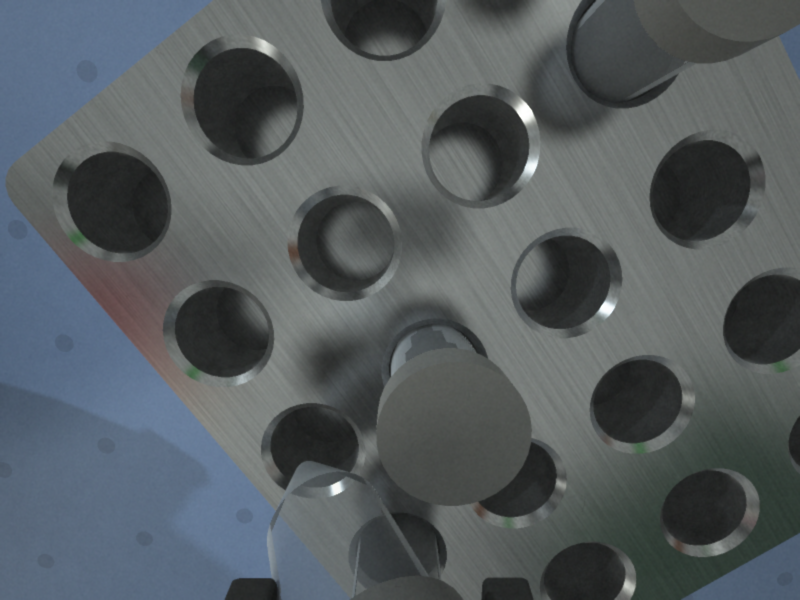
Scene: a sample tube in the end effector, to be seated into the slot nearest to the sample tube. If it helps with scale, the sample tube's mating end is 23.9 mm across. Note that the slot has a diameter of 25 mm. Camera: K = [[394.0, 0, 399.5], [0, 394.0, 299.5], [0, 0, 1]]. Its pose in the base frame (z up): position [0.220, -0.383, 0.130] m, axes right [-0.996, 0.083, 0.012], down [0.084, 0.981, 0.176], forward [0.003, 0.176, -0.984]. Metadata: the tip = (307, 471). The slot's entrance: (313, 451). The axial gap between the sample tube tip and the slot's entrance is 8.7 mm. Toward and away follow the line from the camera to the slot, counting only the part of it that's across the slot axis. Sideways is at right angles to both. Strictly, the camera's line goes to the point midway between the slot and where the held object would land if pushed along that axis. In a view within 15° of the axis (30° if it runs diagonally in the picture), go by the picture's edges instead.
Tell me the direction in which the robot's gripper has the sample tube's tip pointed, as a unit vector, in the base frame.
[0.40, -0.01, -0.92]
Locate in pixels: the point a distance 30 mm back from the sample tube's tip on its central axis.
(338, 556)
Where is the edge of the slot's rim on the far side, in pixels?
(299, 489)
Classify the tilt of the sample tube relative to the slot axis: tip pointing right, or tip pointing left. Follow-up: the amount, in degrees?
Left, 21°
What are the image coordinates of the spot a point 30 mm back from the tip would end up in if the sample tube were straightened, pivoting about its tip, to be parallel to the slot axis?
(270, 572)
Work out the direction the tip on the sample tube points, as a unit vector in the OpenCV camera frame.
[-0.41, -0.13, 0.90]
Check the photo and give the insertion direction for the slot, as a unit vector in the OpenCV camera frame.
[-0.01, -0.18, 0.98]
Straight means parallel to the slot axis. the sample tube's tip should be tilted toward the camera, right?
yes
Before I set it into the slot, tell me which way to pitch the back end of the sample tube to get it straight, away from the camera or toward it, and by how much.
Away from the camera by 10°
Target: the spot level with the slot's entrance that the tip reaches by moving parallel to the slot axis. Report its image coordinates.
(313, 452)
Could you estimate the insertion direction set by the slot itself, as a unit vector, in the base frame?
[0.00, 0.00, -1.00]
